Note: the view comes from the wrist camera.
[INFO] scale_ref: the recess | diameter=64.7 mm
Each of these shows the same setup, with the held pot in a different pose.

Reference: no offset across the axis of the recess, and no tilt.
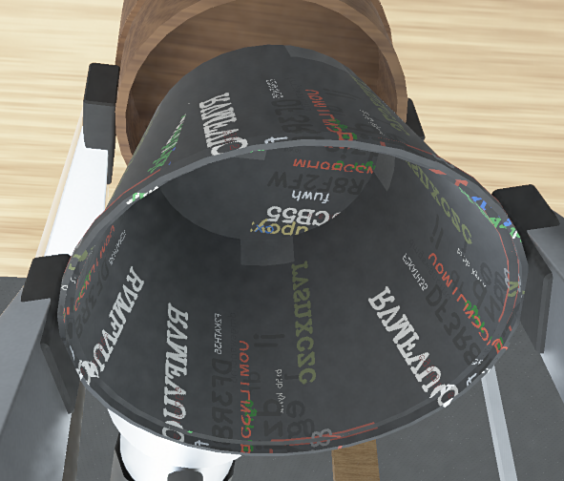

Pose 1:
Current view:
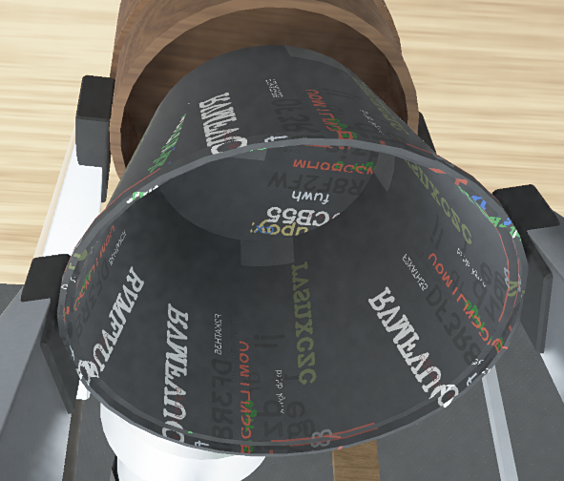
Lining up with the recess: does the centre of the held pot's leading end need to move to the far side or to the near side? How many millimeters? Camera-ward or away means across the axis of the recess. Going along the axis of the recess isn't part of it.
near side, 2.7 mm

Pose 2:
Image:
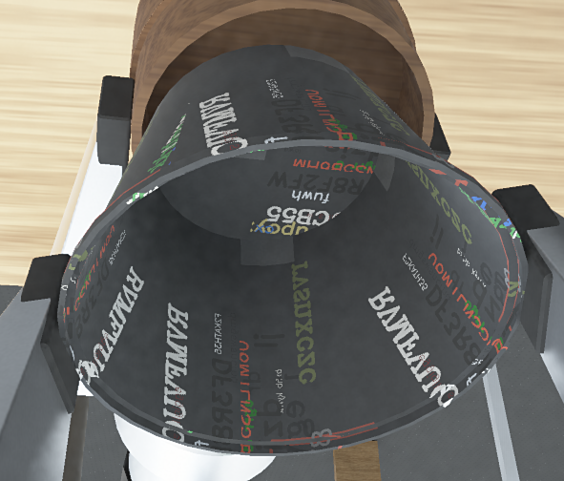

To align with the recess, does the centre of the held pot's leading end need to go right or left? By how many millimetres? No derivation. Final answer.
right, 4.2 mm

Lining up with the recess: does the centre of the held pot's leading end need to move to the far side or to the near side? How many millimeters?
near side, 0.2 mm

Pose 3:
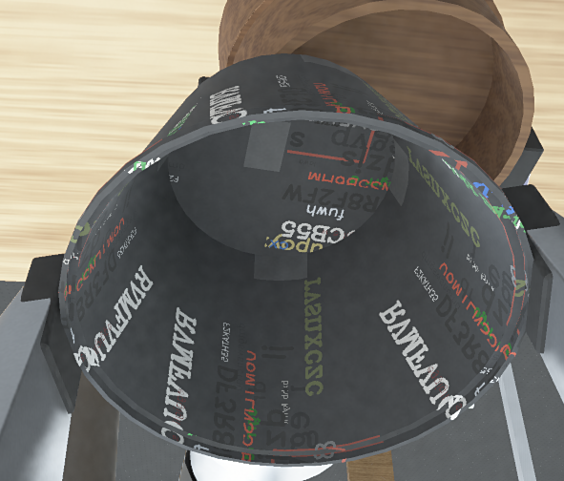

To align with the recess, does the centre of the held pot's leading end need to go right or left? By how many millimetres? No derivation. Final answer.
right, 23.6 mm
